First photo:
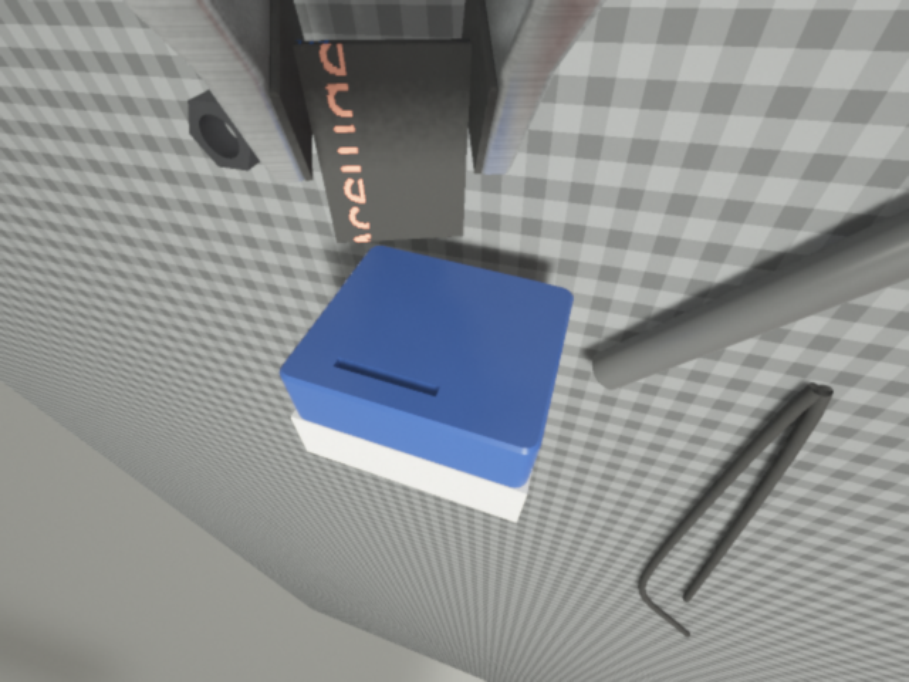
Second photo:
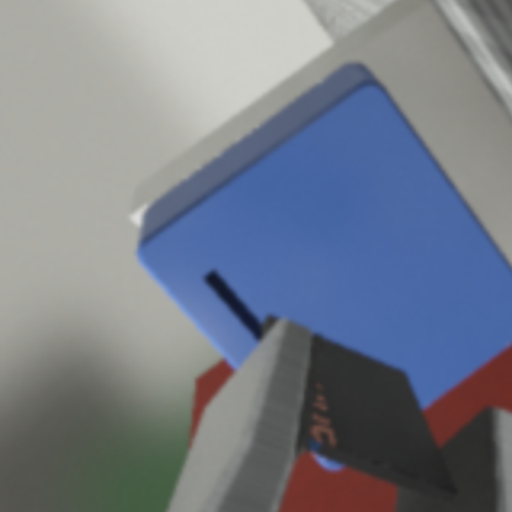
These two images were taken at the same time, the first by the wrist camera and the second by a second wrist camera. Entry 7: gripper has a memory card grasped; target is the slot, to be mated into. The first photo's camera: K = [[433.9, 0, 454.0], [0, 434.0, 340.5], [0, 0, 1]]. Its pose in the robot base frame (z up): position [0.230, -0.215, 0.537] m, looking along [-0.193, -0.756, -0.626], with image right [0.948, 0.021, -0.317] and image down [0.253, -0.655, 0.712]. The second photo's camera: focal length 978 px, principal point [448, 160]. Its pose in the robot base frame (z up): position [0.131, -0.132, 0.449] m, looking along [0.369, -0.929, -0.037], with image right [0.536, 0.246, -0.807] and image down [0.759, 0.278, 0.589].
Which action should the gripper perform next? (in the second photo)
Roll the memory card 25° clockwise, as seen from its tail end. Move the memory card 12.3 mm left and 5.9 mm to the far side. Then push it straight in.
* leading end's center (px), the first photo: [400, 236]
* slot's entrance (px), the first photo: [385, 376]
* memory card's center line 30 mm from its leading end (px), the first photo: [385, 58]
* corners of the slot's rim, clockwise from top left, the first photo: [338, 357], [440, 387], [435, 396], [332, 366]
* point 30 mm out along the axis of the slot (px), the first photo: [368, 271]
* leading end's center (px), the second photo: [335, 348]
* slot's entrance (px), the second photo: [251, 322]
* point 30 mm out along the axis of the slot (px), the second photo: [263, 410]
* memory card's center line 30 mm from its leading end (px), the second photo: [369, 459]
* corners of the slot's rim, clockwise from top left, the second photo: [201, 277], [214, 268], [298, 365], [286, 374]
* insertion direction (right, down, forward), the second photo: [-0.25, -0.28, 0.93]
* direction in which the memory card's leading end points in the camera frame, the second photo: [-0.25, -0.28, 0.93]
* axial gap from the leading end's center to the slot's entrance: 27.7 mm
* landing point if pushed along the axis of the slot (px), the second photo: [313, 277]
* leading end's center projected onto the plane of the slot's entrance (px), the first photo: [409, 333]
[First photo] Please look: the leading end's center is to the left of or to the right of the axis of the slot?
right
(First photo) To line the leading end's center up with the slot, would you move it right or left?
left
